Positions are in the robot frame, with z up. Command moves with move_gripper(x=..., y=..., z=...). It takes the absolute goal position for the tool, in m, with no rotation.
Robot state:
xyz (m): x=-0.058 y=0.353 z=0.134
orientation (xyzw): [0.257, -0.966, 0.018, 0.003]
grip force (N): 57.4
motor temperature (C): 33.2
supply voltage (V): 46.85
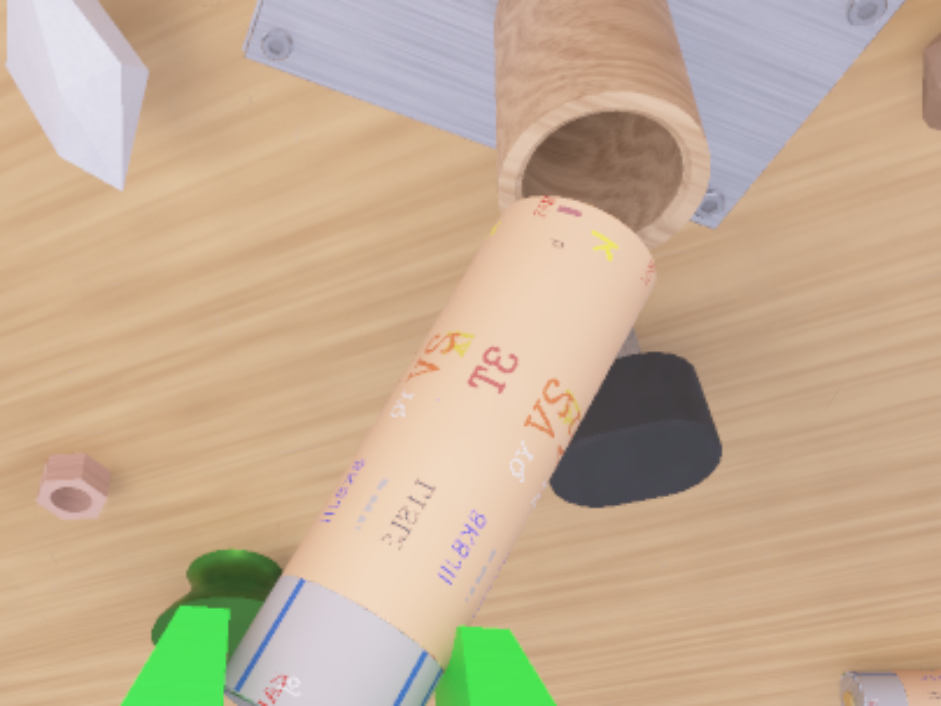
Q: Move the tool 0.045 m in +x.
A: move_gripper(x=-0.013, y=0.353, z=0.134)
